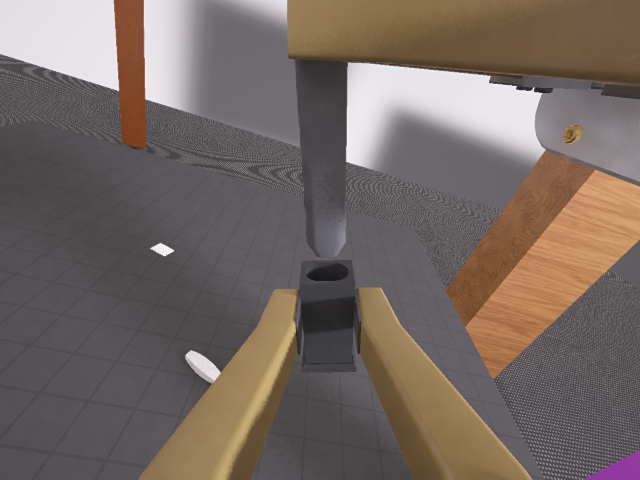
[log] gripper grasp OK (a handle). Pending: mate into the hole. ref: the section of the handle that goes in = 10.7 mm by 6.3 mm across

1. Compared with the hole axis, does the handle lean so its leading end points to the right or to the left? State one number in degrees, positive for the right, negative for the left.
0

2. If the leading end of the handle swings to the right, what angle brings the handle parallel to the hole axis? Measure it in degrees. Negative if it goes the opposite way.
0

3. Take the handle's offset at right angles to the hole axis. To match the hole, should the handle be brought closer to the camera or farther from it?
Farther

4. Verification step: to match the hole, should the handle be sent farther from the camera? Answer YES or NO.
YES
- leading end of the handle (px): (326,253)
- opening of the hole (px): (326,271)
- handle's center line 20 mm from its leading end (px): (324,186)
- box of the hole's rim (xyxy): [305, 262, 348, 281]
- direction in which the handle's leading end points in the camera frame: [0.03, 0.86, 0.51]
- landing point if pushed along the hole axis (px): (327,277)
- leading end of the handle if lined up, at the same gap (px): (326,248)
